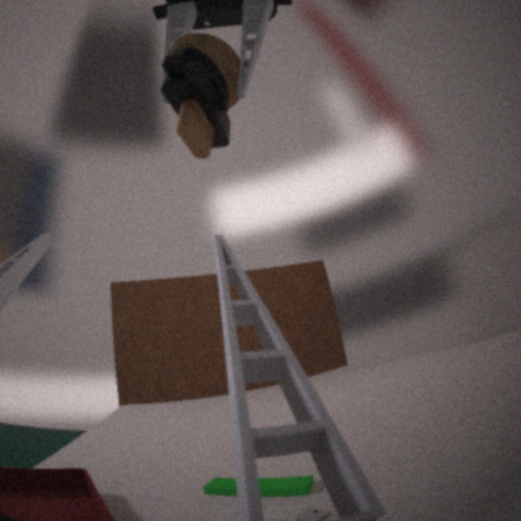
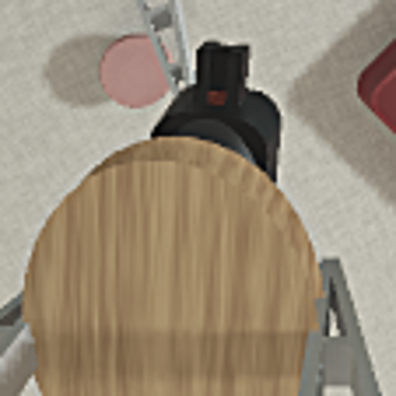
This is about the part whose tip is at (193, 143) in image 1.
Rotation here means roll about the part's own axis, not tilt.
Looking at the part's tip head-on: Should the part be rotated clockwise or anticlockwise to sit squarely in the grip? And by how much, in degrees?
8° clockwise
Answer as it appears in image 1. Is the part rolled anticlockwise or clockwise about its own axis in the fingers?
anticlockwise
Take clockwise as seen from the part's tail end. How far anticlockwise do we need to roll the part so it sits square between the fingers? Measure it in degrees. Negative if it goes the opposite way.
8
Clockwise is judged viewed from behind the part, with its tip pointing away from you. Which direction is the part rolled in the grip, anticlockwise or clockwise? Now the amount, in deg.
8° clockwise
